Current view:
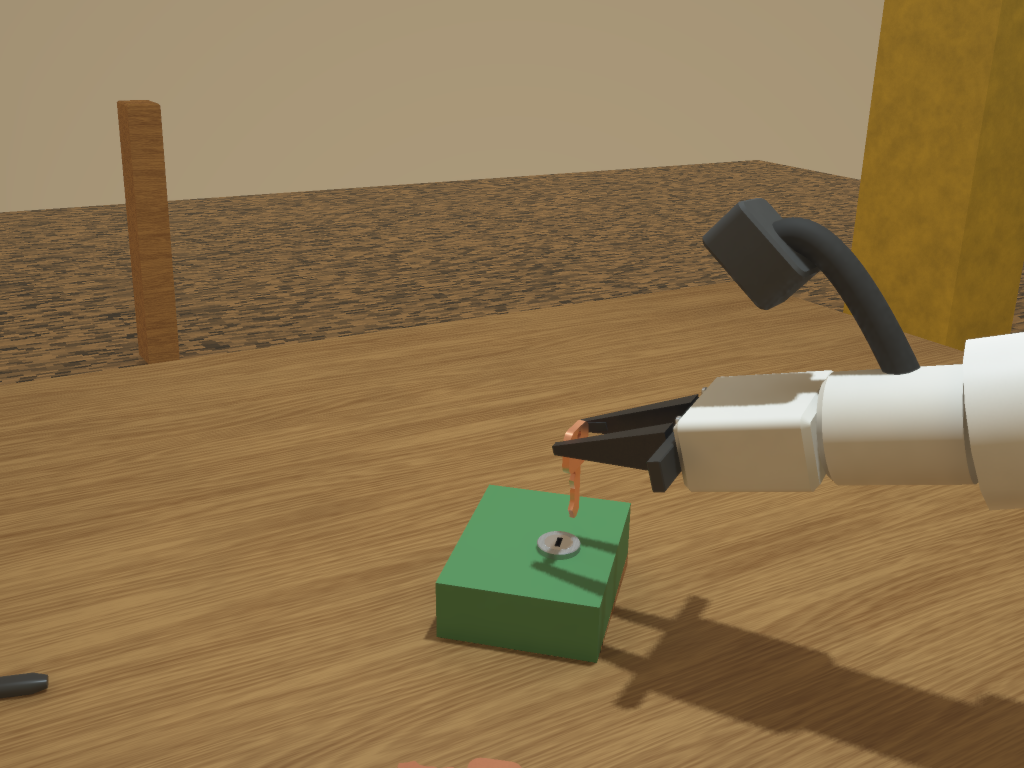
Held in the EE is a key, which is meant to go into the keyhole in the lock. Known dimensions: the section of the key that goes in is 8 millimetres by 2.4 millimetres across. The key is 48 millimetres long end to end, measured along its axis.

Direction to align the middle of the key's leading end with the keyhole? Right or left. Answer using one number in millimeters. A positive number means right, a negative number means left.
-6
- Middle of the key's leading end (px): (573, 516)
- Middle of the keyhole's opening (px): (558, 542)
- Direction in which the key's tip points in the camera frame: [-0.01, 0.91, 0.41]
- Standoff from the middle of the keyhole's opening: 15 mm
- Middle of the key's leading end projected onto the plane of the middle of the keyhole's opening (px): (572, 544)
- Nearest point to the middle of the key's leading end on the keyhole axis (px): (559, 514)
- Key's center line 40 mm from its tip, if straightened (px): (575, 441)
